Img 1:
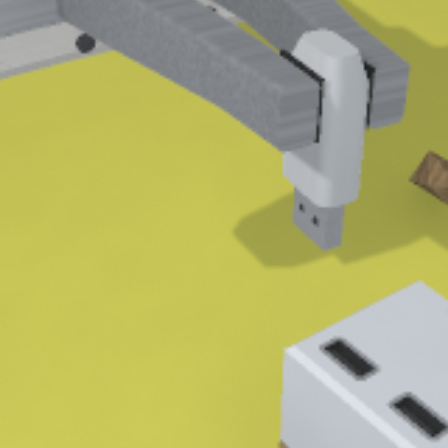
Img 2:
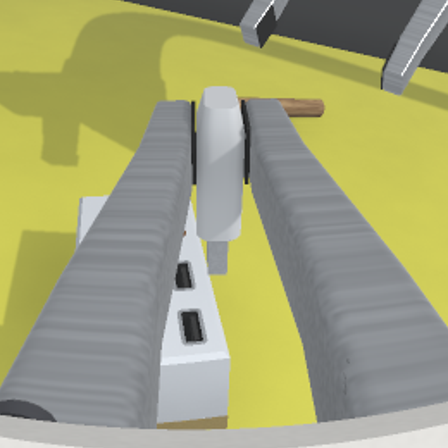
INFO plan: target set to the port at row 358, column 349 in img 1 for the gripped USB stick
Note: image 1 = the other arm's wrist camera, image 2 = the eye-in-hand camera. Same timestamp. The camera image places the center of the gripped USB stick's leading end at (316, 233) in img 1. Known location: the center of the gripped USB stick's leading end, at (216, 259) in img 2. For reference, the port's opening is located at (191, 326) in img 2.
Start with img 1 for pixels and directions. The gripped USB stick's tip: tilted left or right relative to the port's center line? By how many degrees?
Right, 1°
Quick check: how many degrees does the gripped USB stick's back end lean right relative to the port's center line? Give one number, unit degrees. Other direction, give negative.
-1
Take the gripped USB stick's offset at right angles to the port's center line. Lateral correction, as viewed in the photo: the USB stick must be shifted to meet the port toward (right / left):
Right
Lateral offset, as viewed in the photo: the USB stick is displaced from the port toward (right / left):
Left
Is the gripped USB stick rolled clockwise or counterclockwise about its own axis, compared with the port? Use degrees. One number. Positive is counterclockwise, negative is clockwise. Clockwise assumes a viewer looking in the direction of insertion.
-8
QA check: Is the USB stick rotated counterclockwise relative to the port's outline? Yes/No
No
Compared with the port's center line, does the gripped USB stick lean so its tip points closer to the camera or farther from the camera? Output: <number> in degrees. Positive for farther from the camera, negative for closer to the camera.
1
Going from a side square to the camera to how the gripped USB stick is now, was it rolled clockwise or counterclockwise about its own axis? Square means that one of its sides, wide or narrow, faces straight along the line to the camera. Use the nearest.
Counterclockwise
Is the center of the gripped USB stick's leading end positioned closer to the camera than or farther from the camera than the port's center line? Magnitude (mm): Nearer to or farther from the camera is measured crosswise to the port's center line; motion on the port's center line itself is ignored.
Farther, 1.9 mm
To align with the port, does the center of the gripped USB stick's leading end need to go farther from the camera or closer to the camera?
Closer
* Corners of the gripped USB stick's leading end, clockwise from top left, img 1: (292, 222), (310, 216), (341, 246), (323, 252)
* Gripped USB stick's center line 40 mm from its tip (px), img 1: (328, 58)
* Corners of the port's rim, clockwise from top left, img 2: (180, 312), (197, 310), (203, 340), (186, 342)
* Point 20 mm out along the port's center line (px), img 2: (190, 276)
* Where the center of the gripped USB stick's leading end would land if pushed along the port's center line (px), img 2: (215, 343)
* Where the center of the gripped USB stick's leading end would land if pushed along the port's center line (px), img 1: (308, 349)
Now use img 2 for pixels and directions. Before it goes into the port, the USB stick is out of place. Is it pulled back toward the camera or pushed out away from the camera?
Pulled back
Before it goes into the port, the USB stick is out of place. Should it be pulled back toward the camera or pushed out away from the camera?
Pushed out
